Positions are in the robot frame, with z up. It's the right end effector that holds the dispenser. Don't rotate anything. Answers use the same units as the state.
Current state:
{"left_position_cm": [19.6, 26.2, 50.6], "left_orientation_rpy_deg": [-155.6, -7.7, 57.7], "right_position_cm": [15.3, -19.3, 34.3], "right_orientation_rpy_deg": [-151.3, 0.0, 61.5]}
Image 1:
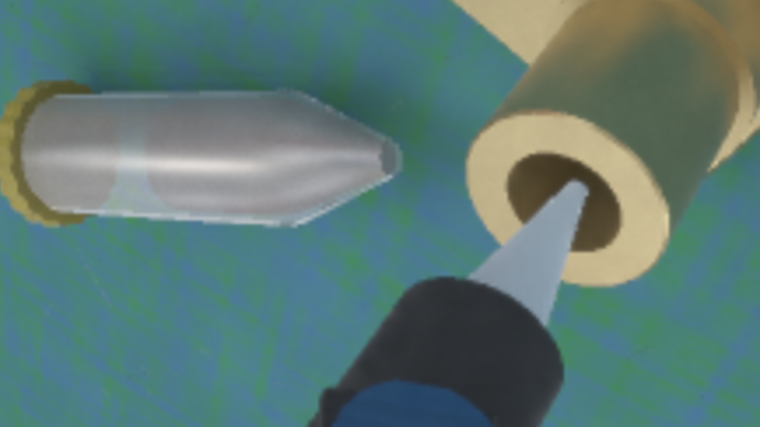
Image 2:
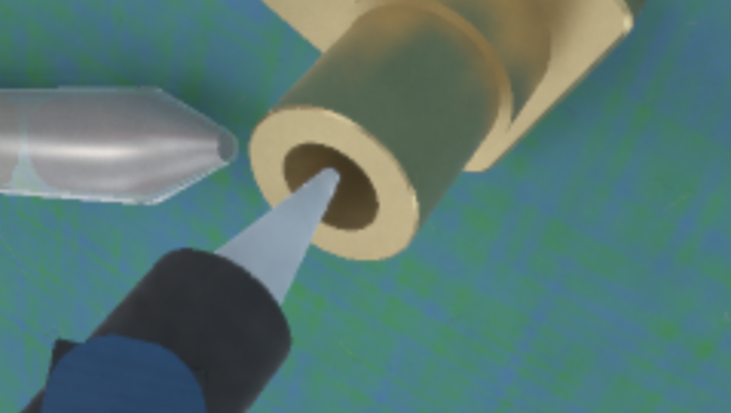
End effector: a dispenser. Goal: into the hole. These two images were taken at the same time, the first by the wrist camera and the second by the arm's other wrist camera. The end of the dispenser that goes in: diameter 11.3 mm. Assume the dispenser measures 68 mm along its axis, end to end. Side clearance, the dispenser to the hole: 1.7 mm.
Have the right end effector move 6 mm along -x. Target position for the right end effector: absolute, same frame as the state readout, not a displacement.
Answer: [14.7, -19.3, 34.3]
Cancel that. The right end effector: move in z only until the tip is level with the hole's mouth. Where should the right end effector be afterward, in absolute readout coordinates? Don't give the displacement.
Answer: [15.3, -19.3, 33.8]
